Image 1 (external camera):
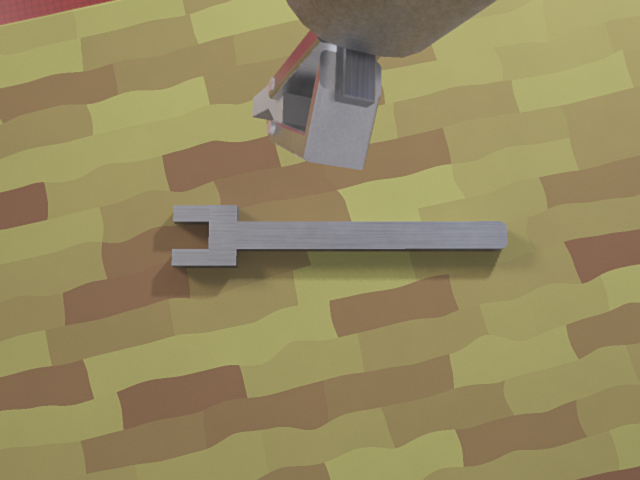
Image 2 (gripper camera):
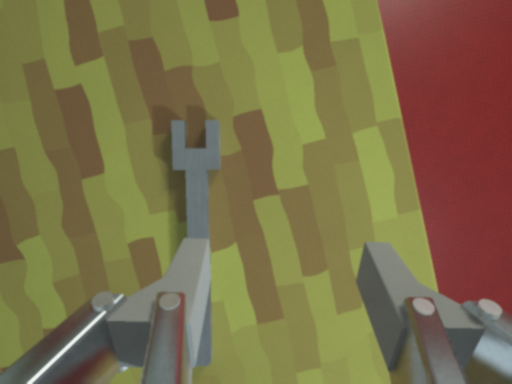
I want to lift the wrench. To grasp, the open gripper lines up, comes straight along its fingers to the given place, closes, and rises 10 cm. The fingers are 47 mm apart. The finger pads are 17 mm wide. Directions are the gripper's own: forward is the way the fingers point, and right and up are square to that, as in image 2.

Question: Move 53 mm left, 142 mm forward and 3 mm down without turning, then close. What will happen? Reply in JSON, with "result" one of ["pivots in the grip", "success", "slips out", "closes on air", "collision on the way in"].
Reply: {"result": "success"}

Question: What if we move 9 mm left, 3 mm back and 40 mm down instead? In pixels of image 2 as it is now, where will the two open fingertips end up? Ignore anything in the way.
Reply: (189, 348) and (318, 351)
